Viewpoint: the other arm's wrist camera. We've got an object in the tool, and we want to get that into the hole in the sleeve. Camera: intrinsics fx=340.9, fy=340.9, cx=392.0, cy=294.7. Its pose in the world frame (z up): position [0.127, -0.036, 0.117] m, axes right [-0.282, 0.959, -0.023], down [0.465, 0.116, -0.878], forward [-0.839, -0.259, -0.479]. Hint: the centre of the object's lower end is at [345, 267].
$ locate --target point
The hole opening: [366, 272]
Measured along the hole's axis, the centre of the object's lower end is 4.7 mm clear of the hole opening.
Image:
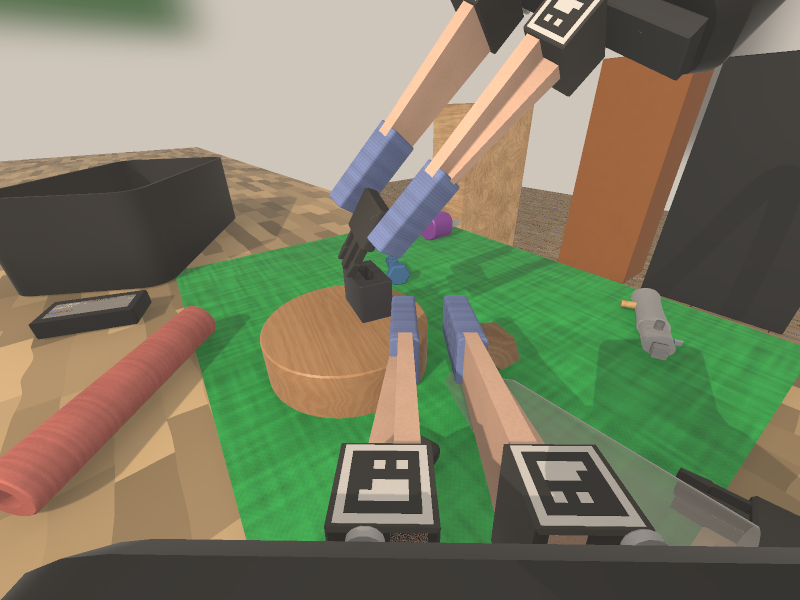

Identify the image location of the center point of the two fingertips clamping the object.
[363, 226]
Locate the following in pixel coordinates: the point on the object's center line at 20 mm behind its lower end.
[361, 234]
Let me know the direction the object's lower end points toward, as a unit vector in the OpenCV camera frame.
[-0.45, 0.70, 0.55]
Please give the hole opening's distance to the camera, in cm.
17.6 cm
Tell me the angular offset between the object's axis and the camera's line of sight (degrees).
57
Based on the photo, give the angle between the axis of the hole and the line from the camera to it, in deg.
65
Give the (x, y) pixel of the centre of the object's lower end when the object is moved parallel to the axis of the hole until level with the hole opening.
[346, 275]
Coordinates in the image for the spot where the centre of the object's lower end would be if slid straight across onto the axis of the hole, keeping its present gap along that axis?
[365, 263]
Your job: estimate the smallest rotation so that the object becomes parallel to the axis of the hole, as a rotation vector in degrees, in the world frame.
[30, -1, 0]
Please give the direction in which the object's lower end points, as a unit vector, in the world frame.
[-0.01, -0.49, -0.87]
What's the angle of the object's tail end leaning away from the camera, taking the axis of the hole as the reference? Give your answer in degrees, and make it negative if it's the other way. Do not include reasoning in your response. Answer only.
-13
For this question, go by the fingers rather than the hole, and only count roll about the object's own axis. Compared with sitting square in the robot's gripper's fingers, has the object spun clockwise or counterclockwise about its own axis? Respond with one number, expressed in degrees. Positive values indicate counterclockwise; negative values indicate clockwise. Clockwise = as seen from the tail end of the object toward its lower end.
-17
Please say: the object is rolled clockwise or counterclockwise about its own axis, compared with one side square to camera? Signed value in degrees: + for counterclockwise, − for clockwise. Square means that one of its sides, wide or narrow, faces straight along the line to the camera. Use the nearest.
33
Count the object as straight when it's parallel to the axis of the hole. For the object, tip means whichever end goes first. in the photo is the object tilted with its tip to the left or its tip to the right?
left
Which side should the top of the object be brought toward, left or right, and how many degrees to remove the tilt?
Left, 27°
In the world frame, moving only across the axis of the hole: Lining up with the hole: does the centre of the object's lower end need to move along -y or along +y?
+y
